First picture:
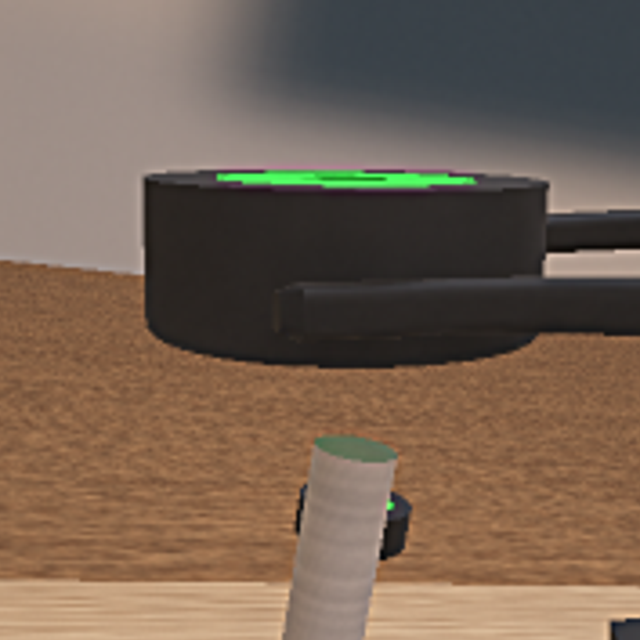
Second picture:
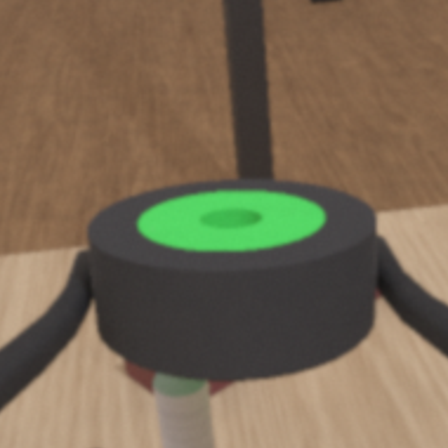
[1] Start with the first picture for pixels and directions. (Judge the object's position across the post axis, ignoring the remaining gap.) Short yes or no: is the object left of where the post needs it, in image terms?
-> Yes
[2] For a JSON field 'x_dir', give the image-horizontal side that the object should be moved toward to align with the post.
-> right
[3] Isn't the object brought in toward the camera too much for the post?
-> No
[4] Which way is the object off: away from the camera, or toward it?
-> away
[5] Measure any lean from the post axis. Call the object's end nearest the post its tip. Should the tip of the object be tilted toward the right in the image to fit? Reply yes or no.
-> no
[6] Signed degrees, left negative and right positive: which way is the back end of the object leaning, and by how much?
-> -9°
